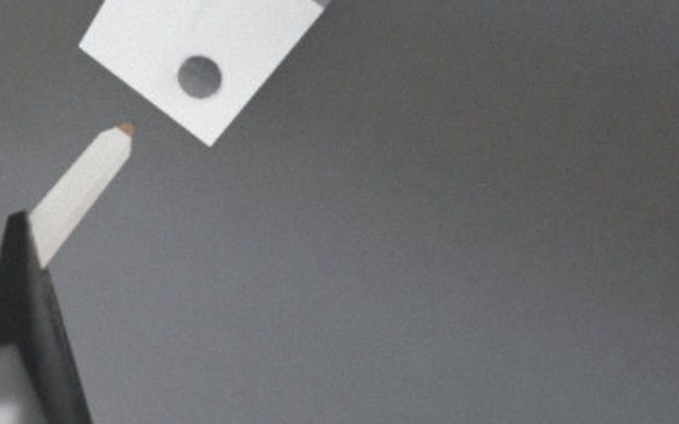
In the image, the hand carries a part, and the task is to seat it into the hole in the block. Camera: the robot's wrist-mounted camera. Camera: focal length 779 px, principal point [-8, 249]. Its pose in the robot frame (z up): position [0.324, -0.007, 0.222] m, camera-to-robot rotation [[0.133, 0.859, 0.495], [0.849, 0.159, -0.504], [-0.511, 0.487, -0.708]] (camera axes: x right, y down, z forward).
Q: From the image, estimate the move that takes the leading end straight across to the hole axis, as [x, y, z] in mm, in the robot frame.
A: [-8.6, 13.7, 0.0]

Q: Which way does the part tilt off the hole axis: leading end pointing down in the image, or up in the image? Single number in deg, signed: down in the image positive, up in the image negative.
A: 0

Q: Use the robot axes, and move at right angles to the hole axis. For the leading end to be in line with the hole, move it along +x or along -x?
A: -x

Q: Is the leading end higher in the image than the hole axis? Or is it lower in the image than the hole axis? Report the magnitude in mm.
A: Lower, 11 mm

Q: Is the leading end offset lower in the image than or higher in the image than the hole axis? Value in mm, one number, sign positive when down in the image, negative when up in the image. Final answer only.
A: 11

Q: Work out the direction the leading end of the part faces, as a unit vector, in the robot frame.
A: [-0.02, -0.07, -1.00]

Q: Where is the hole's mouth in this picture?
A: [198, 78]

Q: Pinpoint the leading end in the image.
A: [132, 122]

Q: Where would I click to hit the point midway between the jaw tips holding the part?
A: [27, 238]

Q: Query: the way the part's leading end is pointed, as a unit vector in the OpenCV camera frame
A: [0.45, -0.51, 0.73]

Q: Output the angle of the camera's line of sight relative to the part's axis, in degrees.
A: 30°

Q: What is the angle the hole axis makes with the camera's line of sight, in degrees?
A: 26°

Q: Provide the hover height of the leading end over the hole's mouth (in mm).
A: 12 mm

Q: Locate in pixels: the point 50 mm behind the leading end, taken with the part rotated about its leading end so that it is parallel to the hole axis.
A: [44, 207]

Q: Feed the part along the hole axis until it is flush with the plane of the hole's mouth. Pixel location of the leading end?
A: [149, 106]
